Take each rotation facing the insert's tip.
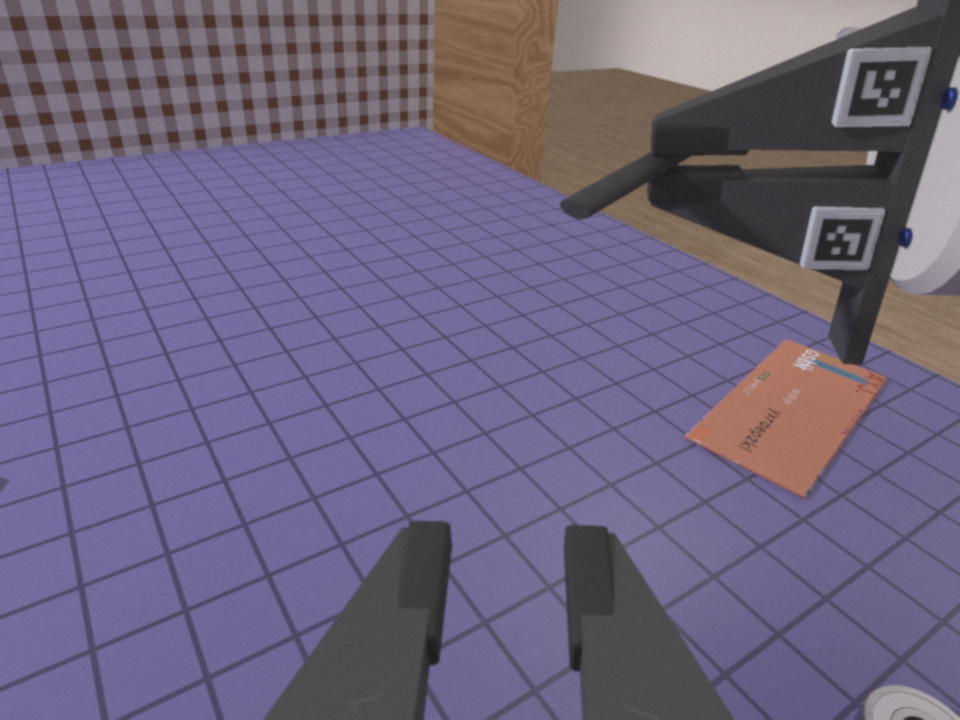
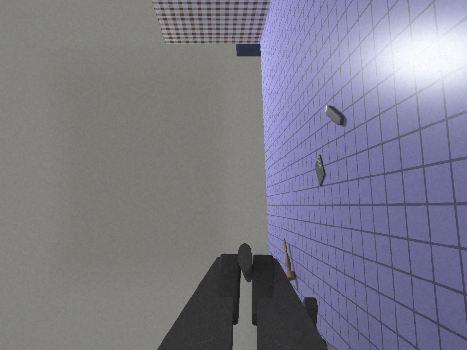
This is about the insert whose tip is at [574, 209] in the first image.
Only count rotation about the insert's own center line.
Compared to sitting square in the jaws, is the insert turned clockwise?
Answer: yes

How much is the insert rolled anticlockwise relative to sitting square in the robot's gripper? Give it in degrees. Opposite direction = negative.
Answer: -4

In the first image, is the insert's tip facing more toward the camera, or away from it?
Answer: toward
